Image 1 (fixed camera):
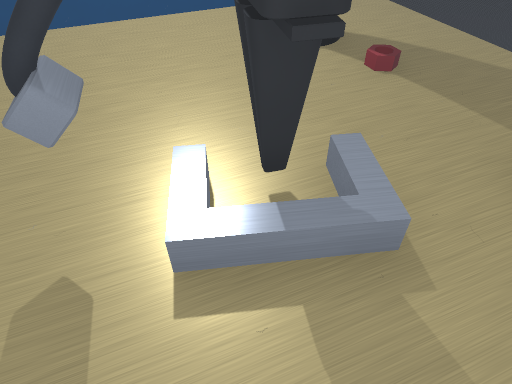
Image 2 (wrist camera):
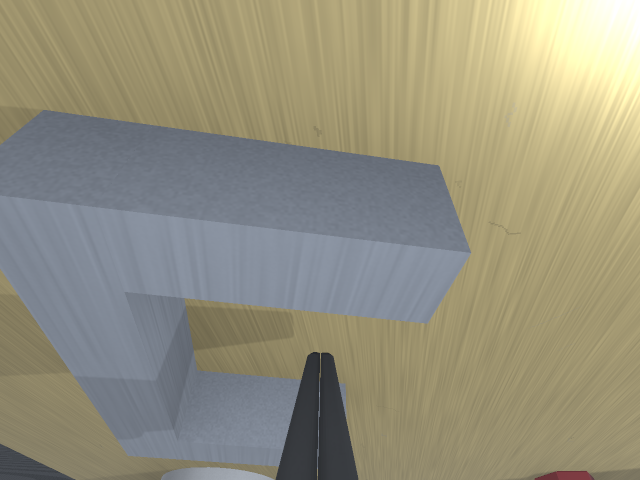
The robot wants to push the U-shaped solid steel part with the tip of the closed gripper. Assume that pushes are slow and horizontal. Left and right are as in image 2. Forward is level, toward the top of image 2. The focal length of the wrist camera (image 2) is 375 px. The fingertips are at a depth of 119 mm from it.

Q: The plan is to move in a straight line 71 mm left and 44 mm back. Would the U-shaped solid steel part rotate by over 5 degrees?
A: Yes.

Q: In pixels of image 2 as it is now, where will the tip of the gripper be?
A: (144, 411)

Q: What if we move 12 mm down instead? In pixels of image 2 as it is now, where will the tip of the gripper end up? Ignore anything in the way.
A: (321, 328)

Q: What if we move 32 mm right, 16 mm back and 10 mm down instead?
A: (407, 359)
